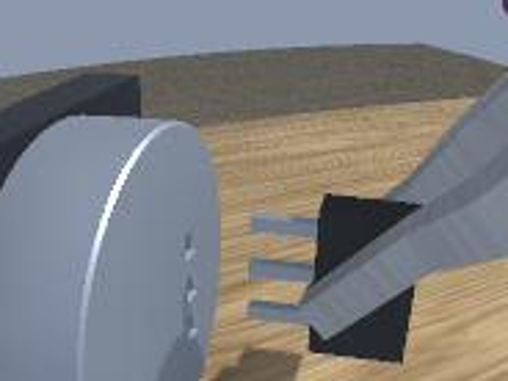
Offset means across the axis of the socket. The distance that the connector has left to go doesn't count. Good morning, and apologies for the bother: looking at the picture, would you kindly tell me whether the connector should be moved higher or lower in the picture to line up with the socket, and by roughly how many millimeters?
Lower, by 7 mm

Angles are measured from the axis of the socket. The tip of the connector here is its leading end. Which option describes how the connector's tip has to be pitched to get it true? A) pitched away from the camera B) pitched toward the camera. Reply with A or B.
A

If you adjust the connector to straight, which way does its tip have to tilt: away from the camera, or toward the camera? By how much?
Away from the camera, 3 degrees

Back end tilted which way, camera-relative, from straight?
Away from the camera.
